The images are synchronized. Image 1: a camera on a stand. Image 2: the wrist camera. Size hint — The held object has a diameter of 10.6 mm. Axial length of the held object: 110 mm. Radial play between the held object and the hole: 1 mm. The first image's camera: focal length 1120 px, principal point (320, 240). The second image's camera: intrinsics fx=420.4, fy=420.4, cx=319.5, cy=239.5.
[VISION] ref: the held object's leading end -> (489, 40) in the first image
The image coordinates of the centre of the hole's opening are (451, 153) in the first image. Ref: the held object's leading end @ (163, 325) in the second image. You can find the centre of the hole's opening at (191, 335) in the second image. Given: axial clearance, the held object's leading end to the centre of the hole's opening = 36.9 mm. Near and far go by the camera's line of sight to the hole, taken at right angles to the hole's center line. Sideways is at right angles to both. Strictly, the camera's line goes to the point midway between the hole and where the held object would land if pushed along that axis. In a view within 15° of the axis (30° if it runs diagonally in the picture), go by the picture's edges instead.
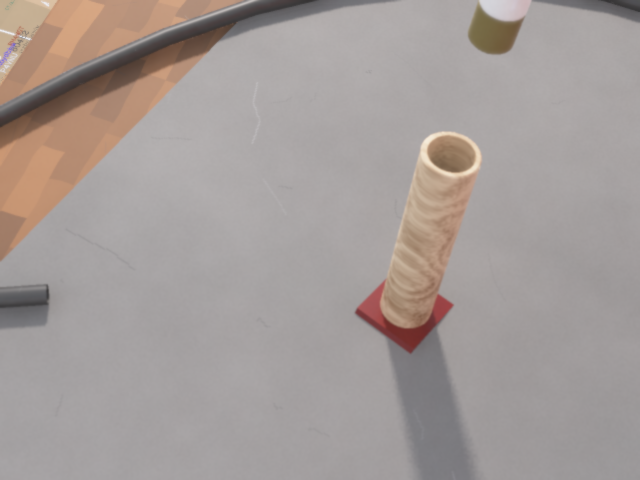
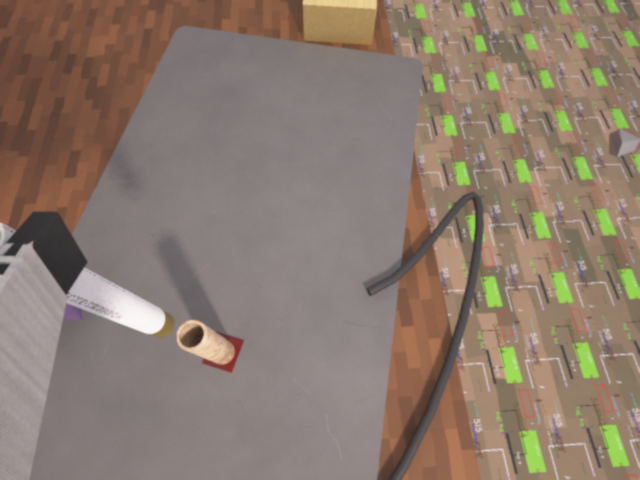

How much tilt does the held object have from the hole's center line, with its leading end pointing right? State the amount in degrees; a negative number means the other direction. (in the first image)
-3
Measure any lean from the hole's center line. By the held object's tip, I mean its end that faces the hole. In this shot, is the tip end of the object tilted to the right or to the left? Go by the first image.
It's tilted to the left.
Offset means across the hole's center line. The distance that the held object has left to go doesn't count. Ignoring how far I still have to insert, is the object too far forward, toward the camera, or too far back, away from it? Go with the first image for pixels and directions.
It's too far back.
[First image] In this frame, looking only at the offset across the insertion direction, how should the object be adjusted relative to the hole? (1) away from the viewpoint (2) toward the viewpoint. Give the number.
2
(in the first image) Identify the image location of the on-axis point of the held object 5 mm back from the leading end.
(495, 24)
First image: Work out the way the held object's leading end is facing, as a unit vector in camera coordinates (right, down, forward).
[-0.15, 0.58, 0.80]
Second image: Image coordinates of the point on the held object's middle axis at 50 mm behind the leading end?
(97, 295)
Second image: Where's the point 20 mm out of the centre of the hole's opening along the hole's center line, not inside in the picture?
(178, 327)
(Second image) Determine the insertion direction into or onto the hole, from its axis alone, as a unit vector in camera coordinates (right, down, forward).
[0.01, 0.37, 0.93]
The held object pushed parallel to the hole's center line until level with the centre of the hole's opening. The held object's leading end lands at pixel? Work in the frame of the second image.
(189, 338)
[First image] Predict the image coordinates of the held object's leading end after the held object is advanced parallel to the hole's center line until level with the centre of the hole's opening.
(456, 149)
